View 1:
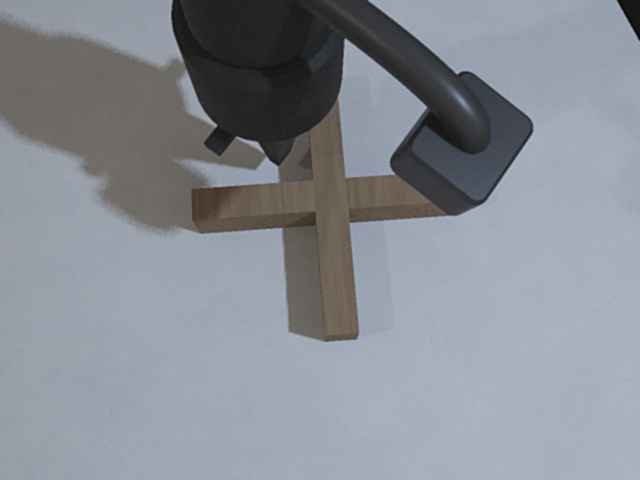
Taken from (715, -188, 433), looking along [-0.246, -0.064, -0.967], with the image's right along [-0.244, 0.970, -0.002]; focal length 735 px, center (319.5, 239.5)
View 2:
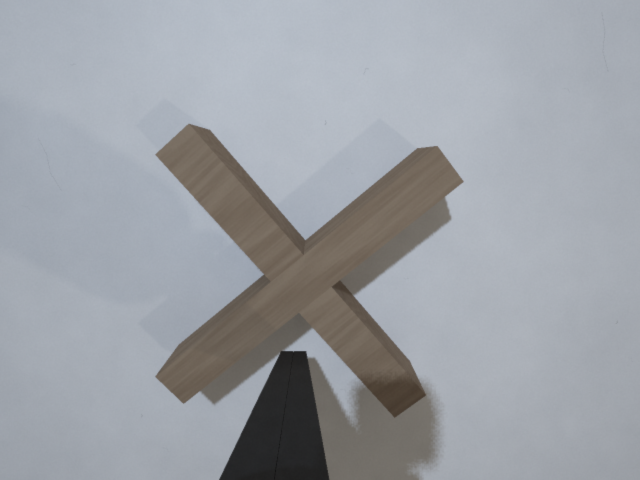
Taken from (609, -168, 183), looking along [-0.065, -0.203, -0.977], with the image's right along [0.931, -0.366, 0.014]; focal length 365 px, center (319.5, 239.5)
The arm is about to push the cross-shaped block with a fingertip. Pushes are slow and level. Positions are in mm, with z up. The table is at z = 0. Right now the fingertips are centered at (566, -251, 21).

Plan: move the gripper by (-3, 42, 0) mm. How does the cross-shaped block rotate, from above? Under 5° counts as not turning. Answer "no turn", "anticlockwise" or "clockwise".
clockwise
